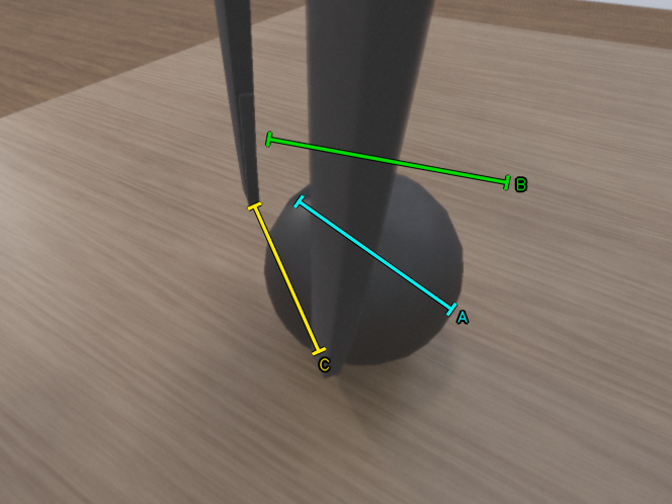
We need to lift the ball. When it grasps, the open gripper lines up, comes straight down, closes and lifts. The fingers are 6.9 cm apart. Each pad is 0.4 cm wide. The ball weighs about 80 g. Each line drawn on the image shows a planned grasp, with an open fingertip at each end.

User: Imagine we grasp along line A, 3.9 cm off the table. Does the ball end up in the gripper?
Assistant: Yes
